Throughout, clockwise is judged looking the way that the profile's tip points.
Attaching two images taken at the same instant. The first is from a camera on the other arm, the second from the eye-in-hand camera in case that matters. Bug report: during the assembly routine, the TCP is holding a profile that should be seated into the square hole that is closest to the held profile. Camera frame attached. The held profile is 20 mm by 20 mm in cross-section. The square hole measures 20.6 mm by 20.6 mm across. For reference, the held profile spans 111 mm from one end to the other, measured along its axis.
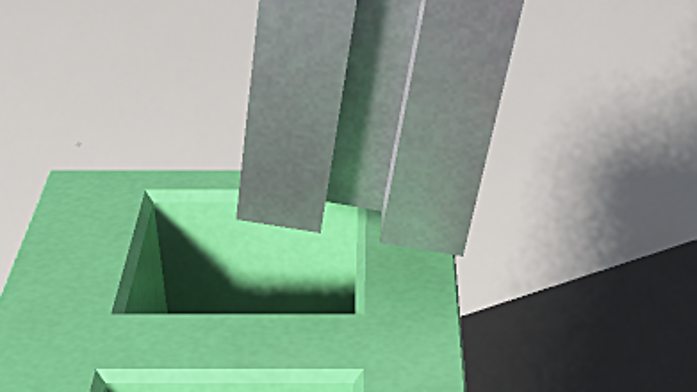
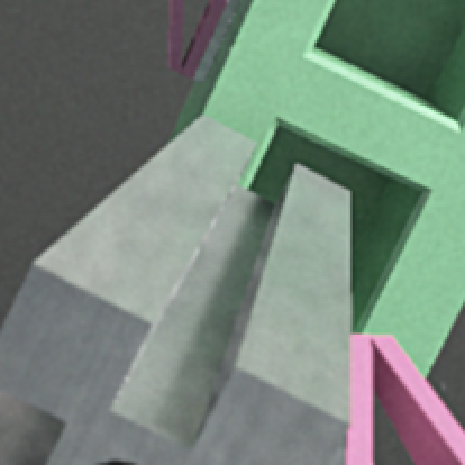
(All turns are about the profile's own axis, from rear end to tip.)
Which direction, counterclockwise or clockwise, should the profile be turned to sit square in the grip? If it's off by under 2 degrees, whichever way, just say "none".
Counterclockwise
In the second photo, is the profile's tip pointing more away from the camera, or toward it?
Away
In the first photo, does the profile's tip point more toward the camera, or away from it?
Away
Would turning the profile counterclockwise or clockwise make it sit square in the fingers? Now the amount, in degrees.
Counterclockwise, 27 degrees
